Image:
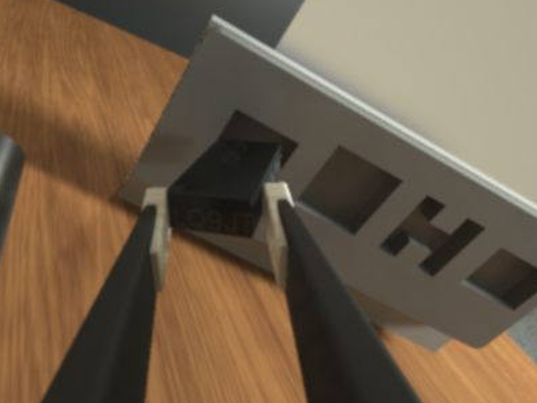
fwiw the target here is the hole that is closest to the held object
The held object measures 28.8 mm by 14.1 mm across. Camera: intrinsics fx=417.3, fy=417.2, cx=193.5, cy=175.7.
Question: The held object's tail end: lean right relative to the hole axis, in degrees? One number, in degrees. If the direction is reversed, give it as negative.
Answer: -13
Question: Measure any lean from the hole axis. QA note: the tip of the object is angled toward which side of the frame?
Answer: Right
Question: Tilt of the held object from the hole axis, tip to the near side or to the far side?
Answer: far side
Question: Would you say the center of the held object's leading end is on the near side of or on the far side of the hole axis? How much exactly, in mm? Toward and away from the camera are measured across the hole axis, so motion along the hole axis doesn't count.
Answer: 2.9 mm to the far side
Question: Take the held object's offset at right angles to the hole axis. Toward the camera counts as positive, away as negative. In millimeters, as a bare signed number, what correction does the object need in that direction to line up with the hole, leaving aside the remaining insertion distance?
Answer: 2.9
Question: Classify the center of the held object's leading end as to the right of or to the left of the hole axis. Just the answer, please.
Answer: left
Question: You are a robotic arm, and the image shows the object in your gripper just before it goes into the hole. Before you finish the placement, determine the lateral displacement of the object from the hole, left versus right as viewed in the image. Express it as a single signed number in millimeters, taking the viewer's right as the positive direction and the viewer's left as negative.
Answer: -4.3 mm
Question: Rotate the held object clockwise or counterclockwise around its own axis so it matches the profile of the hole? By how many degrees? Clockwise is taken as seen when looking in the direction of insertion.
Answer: 32° clockwise
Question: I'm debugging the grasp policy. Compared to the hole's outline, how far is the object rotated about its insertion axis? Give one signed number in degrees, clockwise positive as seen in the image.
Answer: -32°
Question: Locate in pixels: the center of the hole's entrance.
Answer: [256, 143]
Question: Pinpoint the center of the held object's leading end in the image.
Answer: [248, 155]
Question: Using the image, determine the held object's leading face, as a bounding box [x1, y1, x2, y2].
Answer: [219, 140, 279, 170]
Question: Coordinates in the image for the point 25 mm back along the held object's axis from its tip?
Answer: [235, 174]
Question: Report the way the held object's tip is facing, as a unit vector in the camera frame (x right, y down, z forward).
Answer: [0.33, -0.35, 0.88]
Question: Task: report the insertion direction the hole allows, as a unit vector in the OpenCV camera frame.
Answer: [0.08, -0.45, 0.89]
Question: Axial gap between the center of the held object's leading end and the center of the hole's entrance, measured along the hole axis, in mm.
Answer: 5.5 mm
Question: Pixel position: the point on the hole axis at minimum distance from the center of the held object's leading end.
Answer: [257, 148]
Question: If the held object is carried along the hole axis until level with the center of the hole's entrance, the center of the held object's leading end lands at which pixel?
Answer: [248, 150]
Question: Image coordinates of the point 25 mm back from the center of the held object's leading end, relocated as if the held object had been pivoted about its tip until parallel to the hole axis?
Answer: [250, 180]
